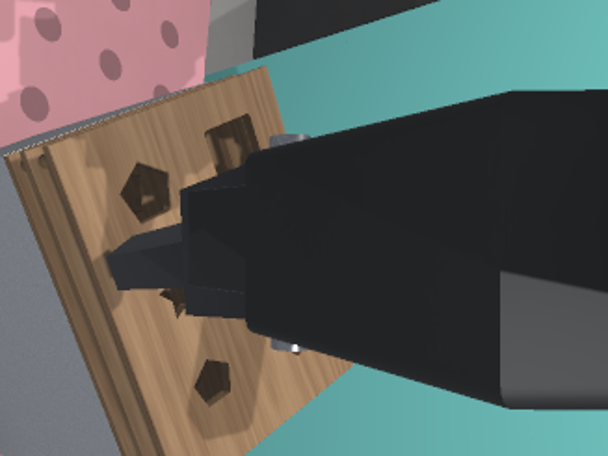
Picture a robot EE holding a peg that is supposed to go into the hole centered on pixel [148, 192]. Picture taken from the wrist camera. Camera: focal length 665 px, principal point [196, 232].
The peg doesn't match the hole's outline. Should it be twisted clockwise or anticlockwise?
anticlockwise
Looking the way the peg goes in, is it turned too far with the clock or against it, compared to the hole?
With it
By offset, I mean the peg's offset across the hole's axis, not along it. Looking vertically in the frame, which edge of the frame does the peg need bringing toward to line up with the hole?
The top edge
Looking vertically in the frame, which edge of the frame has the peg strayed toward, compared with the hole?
The bottom edge
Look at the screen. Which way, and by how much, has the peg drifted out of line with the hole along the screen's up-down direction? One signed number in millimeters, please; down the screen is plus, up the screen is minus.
+23.8 mm
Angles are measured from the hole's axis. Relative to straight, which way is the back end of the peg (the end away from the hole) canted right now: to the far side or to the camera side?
Camera side
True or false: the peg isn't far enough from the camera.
True
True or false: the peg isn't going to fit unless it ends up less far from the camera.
False
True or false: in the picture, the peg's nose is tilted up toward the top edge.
False
